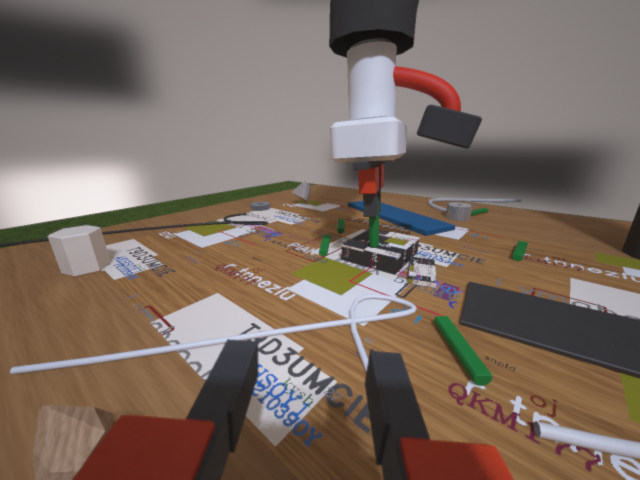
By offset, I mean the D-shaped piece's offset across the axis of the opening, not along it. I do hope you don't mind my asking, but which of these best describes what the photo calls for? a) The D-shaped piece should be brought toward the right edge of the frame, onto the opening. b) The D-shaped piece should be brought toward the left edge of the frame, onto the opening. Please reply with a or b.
b
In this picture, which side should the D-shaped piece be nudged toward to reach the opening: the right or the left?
It should be nudged toward the left.
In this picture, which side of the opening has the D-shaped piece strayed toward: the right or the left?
It has strayed toward the right.
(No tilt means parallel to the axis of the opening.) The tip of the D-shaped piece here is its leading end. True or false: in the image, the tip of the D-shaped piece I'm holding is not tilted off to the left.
True
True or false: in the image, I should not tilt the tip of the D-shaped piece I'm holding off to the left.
False
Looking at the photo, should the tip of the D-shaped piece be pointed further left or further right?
It should be pointed further left.
